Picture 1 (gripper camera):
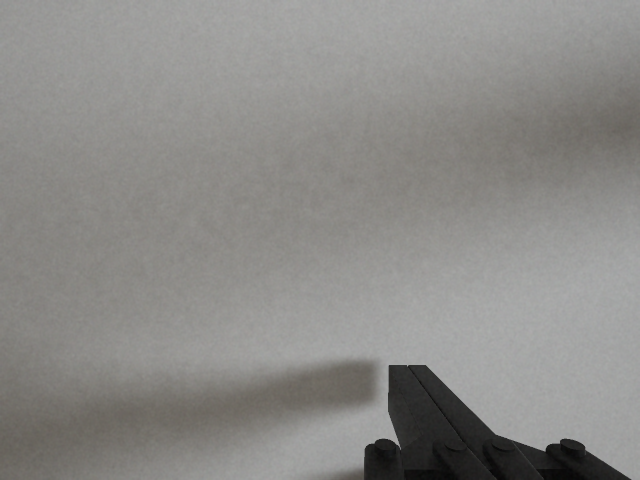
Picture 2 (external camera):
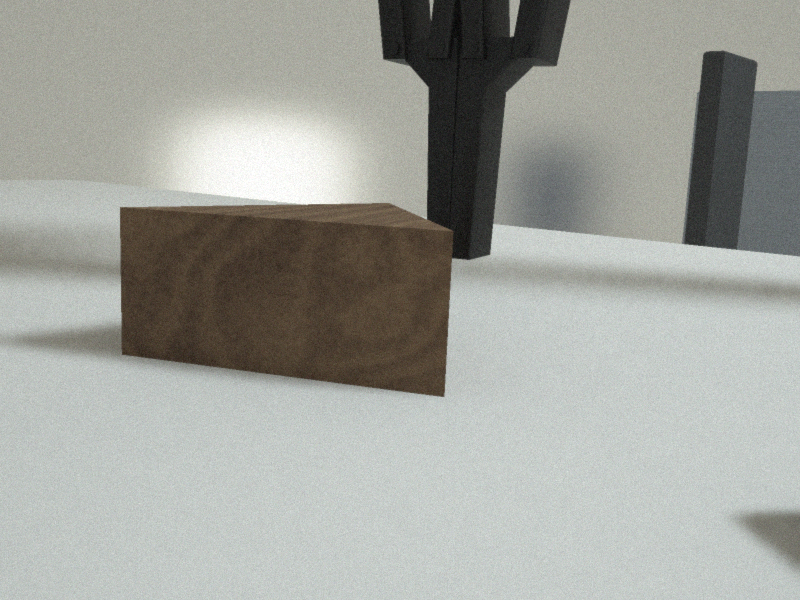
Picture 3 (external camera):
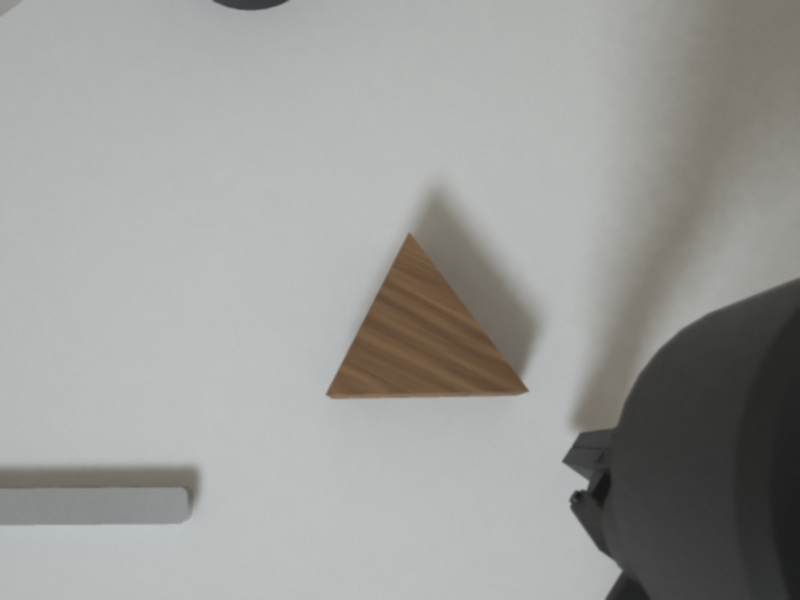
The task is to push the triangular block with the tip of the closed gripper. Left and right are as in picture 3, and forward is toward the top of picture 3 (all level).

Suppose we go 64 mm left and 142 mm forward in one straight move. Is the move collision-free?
Yes.
